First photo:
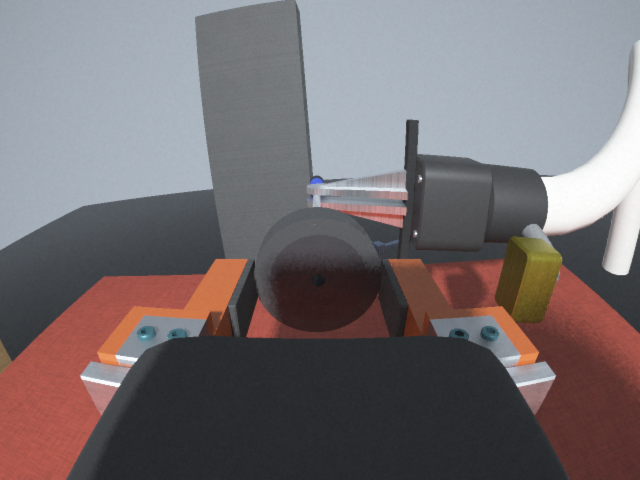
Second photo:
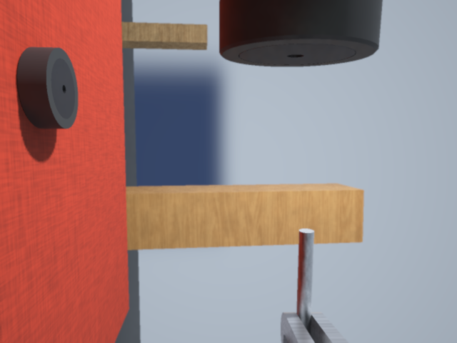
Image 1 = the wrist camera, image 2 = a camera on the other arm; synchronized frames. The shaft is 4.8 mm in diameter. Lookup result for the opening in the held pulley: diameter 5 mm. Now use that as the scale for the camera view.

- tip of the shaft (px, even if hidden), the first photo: [316, 211]
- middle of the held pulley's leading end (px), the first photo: [316, 262]
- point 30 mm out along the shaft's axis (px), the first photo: [316, 229]
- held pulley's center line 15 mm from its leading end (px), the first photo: [318, 280]
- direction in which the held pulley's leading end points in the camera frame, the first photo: [-0.05, -0.37, 0.93]
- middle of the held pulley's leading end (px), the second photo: [295, 56]
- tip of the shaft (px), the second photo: [306, 230]
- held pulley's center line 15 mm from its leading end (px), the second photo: [297, 3]
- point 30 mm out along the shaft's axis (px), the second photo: [309, 138]
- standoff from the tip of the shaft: 55.0 mm
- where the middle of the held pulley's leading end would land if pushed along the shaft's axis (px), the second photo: [290, 231]
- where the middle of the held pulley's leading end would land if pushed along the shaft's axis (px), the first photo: [316, 220]
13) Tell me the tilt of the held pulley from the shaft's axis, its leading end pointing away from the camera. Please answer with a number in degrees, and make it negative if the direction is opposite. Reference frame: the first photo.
0.1
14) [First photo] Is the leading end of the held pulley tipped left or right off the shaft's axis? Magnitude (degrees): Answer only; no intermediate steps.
left, 2.9°
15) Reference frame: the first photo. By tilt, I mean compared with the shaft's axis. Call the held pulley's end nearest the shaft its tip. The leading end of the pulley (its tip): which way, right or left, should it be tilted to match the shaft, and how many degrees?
Right, 2.9°
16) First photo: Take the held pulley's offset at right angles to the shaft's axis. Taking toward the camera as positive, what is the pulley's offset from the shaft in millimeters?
-5.3 mm
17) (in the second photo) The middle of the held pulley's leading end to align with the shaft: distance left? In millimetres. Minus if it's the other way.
-5.1
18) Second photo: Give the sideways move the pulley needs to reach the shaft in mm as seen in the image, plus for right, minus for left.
+5.1 mm
